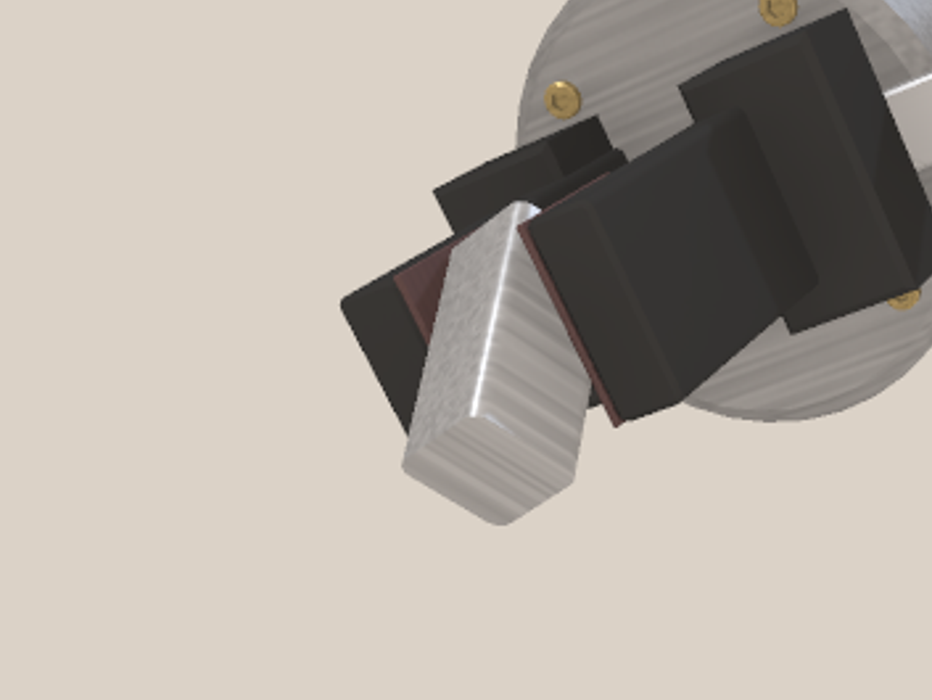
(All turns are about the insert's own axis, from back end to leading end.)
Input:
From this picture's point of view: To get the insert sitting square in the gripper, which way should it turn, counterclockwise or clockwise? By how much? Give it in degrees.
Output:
14° clockwise

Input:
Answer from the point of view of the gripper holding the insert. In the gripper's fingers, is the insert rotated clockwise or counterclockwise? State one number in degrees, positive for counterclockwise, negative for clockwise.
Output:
-14

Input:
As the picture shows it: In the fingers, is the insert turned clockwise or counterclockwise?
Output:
Counterclockwise

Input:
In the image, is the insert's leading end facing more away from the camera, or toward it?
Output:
Toward

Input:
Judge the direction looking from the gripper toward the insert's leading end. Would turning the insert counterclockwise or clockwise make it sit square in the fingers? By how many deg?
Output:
14° counterclockwise
